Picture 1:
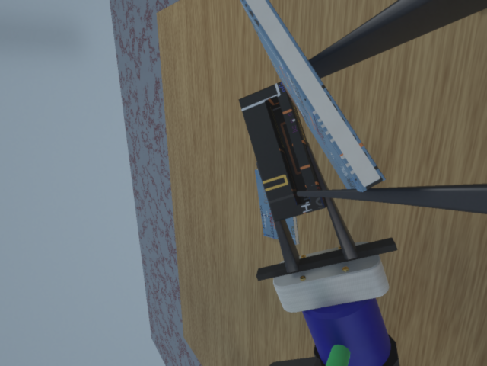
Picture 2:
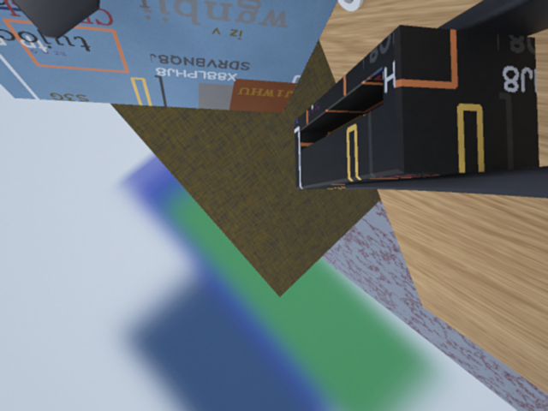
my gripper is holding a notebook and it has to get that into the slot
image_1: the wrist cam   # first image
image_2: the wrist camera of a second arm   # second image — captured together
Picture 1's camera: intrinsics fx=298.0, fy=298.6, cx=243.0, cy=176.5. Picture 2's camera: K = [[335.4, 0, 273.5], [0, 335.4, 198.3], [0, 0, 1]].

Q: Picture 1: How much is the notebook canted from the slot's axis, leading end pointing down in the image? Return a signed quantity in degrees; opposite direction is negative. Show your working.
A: Leading end at [320, 136]
50 mm back along its center line: [316, 120]
If it were straight, that would be at [313, 119]
The difference has a component of 1.0 px down in the image
At about 1.93 px/mm, that's 1.0 / 1.93 = 0.5 mm
Its rear end leans asin(0.5 / 50) = 1° that way, so its leading end points up in the image
Final answer: -1
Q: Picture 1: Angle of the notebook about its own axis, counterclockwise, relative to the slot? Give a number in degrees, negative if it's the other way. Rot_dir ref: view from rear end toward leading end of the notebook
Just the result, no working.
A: 13
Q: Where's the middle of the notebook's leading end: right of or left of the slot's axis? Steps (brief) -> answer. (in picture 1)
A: Leading end at [320, 136], slot at [286, 149]
Gap along the axis ≈ 8.2 mm
Pushed straight in, it lands at [321, 138]
Its miss has a component of 35.0 px right
Scale that way ≈ 1.42 px/mm
Offset = 35.0 / 1.42 = 24.6 mm
Final answer: Right
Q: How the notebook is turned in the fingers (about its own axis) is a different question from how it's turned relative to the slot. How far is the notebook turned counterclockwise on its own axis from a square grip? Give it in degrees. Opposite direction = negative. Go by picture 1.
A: 27
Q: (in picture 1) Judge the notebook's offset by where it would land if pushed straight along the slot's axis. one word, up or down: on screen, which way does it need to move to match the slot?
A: down
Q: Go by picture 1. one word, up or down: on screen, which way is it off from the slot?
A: up
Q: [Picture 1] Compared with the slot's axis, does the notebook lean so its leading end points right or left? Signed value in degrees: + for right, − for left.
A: -1
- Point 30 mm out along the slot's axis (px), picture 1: [278, 142]
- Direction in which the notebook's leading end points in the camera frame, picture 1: [0.30, 0.04, 0.95]
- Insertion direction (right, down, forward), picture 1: [0.32, 0.05, 0.95]
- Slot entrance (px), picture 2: [328, 122]
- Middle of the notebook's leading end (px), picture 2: [306, 54]
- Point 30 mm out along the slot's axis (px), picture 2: [251, 120]
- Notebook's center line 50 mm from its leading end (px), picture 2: [170, 41]
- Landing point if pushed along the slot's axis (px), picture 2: [327, 56]
